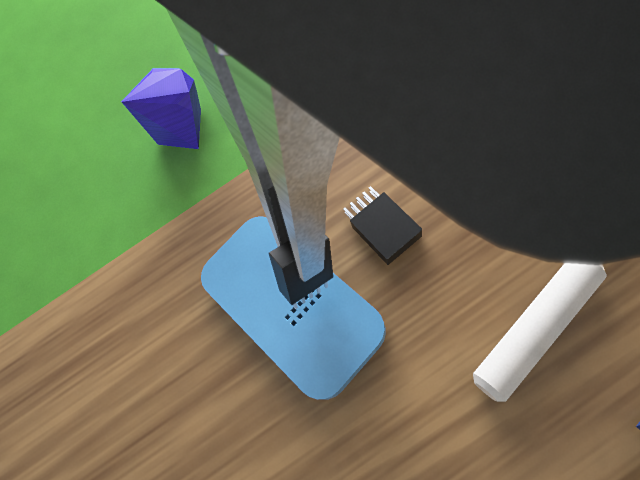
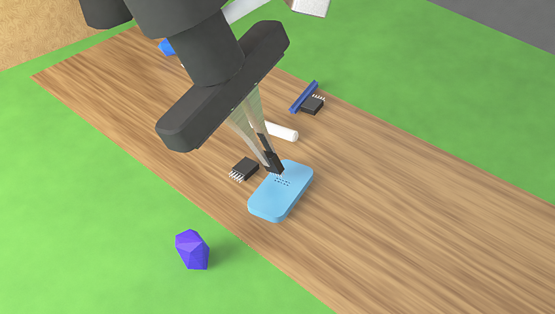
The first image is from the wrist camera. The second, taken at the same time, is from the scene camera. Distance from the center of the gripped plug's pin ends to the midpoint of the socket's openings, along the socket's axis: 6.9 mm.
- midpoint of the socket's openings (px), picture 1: [302, 306]
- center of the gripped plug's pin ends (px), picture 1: [308, 293]
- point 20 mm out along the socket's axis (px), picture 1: [289, 294]
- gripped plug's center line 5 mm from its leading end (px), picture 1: [307, 286]
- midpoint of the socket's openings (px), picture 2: [282, 181]
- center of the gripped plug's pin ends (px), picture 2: [278, 174]
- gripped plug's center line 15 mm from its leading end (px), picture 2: [272, 164]
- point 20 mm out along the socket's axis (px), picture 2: [281, 167]
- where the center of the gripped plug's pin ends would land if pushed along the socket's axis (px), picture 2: [278, 179]
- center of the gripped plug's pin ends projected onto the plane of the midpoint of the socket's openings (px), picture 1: [312, 298]

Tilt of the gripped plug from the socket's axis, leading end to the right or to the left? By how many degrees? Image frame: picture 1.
left, 6°

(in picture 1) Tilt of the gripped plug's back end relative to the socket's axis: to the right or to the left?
right

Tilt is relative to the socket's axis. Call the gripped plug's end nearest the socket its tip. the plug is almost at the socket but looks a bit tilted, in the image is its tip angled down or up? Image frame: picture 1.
its tip is angled down.

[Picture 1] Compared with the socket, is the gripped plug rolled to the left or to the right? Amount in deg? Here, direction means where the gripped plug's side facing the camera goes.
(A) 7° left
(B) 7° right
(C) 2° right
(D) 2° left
A

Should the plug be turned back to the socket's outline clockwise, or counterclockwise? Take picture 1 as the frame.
counterclockwise

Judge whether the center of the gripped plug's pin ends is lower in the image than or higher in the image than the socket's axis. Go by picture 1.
higher

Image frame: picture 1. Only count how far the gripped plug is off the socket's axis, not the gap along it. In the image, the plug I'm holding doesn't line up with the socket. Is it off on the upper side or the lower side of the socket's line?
upper

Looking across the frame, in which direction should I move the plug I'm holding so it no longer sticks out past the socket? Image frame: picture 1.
To the left.

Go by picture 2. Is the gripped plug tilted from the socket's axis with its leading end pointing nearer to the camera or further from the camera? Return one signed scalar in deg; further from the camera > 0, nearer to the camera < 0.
-3

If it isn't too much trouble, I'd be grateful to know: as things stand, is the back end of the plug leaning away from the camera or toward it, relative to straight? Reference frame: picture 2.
Away
